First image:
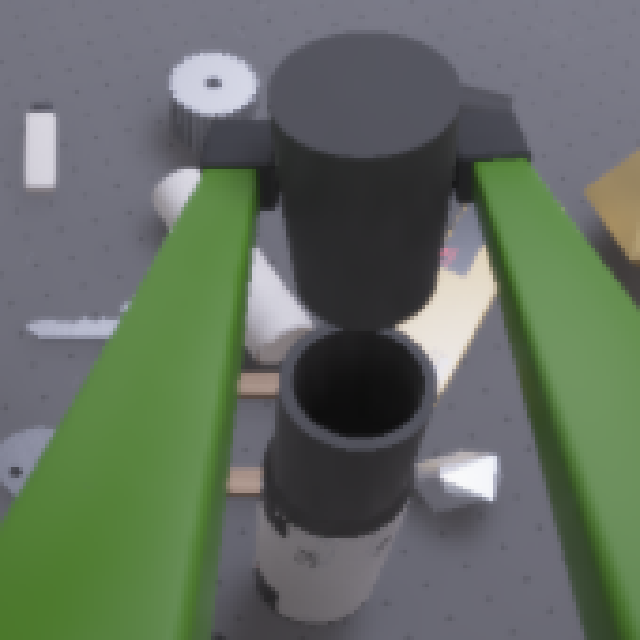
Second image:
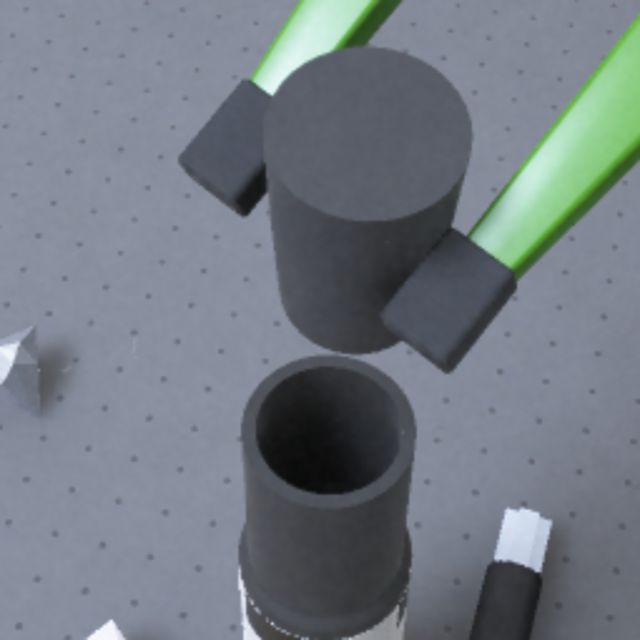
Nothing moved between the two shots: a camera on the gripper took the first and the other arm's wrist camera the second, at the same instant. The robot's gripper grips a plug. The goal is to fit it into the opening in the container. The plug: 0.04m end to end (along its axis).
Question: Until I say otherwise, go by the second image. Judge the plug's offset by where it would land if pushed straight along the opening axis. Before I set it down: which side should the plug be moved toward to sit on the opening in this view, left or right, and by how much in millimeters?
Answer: Left, 3 millimeters

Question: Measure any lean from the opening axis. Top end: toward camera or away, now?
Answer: toward
